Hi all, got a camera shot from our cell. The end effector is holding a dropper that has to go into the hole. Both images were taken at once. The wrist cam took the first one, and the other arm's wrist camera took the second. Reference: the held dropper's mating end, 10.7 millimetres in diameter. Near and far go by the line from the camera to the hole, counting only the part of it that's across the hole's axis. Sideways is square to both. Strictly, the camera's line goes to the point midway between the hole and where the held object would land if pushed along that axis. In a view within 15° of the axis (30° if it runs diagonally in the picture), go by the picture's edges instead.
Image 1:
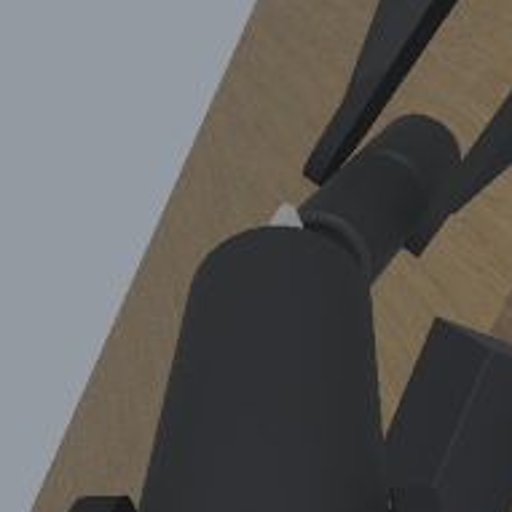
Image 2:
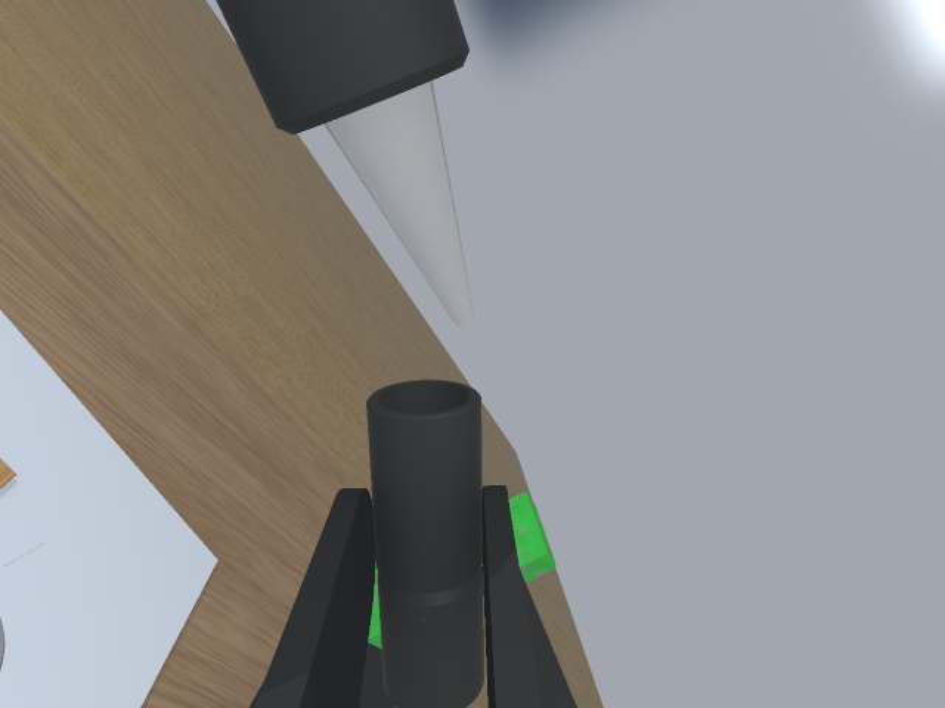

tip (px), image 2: (465, 321)
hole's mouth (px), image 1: (319, 263)
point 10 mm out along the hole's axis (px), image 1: (289, 295)
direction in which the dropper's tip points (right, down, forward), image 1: [-0.03, -0.44, 0.90]
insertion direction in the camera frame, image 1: [0.34, -0.40, 0.85]
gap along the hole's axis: 12.4 mm
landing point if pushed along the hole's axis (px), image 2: (467, 429)
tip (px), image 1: (287, 211)

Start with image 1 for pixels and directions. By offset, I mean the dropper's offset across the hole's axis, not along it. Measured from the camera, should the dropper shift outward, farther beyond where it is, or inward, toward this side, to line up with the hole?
Outward
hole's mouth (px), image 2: (424, 396)
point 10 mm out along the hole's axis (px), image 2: (421, 321)
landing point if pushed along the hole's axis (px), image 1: (325, 176)
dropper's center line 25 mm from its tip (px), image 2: (369, 80)
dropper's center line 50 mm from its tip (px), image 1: (269, 463)

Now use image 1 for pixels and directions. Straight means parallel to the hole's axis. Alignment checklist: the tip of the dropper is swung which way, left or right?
left

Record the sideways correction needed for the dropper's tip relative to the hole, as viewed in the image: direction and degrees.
Right, 17°
